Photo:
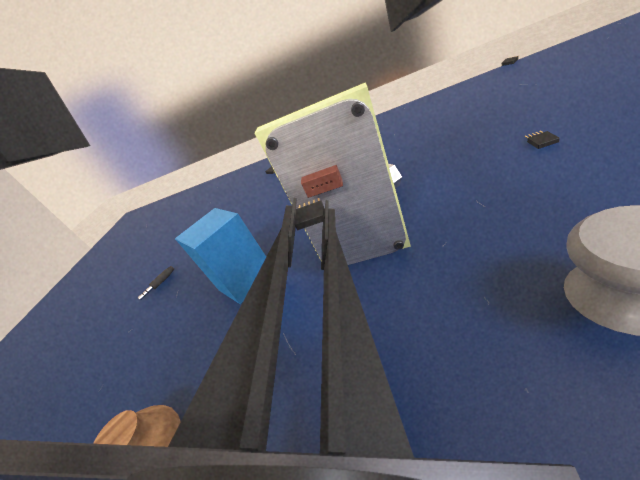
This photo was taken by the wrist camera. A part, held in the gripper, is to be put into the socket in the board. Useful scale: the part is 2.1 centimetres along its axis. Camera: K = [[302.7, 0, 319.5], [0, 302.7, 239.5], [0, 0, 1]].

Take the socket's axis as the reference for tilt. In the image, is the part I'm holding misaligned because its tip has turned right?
No
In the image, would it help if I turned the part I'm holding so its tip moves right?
Yes
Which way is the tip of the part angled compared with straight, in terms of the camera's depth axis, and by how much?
Away from the camera, 5°
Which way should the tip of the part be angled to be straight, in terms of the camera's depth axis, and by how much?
Toward the camera, 5°
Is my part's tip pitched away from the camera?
Yes.
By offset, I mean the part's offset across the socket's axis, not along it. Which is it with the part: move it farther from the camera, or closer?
Move it closer to the camera, 6.3 mm.
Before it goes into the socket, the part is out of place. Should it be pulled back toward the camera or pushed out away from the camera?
Pulled back
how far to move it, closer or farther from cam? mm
closer, 6.3 mm
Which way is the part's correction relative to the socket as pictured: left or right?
Right
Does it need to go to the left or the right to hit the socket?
right
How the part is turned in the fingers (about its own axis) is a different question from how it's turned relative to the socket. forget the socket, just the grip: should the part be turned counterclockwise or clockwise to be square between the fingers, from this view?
clockwise
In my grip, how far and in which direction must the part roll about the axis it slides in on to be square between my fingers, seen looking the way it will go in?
25° clockwise
